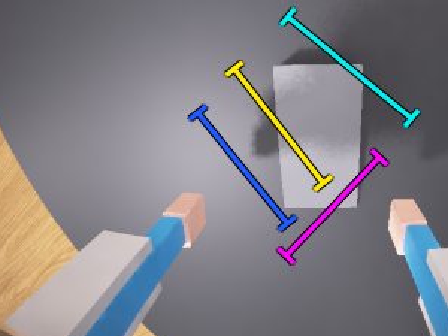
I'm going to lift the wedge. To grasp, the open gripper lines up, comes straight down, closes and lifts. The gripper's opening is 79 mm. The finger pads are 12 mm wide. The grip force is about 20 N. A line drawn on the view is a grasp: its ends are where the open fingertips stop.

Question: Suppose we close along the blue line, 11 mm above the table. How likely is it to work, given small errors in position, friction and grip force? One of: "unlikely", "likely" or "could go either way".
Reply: unlikely
